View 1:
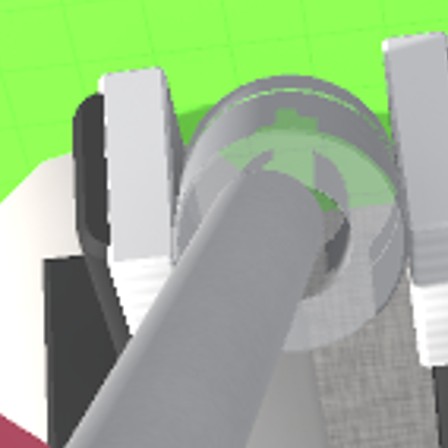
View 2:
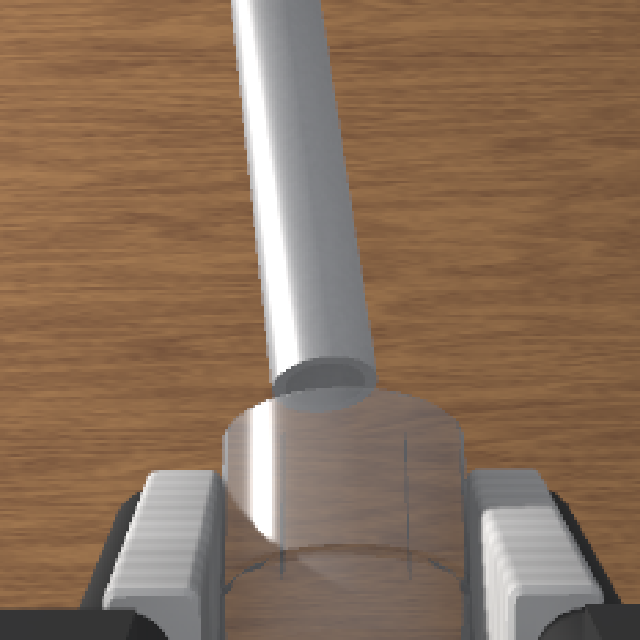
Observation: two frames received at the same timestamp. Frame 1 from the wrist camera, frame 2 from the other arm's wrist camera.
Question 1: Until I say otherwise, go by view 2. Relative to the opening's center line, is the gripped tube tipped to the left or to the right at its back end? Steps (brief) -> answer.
Tip at (324,385)
50 mm back along its center line: (280,36)
If it were straight, that would be at (321,12)
The difference has a component of 42.5 px to the left
At about 8.35 px/mm, that's 42.5 / 8.35 = 5.1 mm
Its back end leans asin(5.1 / 50) = 6° that way, so its tip points to the right
=> Left
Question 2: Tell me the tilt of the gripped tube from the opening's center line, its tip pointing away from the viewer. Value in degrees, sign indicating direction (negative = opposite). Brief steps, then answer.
Tip at (324,385)
50 mm back along its center line: (280,36)
If it were straight, that would be at (321,12)
The difference has a component of 20.9 px away from the viewer
At about 5.75 px/mm, that's 20.9 / 5.75 = 3.6 mm
Its back end leans asin(3.6 / 50) = 4° that way, so its tip points toward the viewer
=> -4
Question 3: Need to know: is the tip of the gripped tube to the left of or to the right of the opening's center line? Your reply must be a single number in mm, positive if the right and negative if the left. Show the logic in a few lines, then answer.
Tip at (324,385), opening at (343,439)
Gap along the axis ≈ 8.4 mm
Pushed straight in, it lands at (325,459)
Its miss has a component of 18.2 px to the left
Scale that way ≈ 10.09 px/mm
Offset = 18.2 / 10.09 = 1.8 mm
=> -1.8
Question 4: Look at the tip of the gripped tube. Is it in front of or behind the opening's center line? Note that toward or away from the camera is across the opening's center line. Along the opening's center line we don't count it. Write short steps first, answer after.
View 2: tip at (324,385), opening at (343,439)
View 1: tip at (266,226), opening at (290,243)
Let g be the gap along the axis, d the offset away from view 2's camera, and s the offset to the right in view 2
s ≈ -1.8 mm
In view 2 it looks 5.7 mm out along the axis: 0.91 g - 0.42 d = 5.7
In view 1 it looks -1.6 mm out along the axis: 0.31 g - 0.95 d - 0.1 s = -1.6
Solving: g = 8.4 mm, d = 4.6 mm
=> Behind
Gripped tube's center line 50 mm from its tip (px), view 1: (187,390)
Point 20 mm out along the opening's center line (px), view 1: (291,311)
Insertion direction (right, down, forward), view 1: [-0.01, -0.27, 0.96]
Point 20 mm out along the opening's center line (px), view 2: (341,266)
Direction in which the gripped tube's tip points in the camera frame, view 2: [0.11, 0.86, -0.50]
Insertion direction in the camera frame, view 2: [0.01, 0.90, -0.43]
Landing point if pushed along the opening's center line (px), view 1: (267,200)
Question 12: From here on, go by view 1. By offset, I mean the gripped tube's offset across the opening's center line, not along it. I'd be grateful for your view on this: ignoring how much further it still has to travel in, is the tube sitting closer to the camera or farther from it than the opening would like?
closer
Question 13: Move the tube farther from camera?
Yes
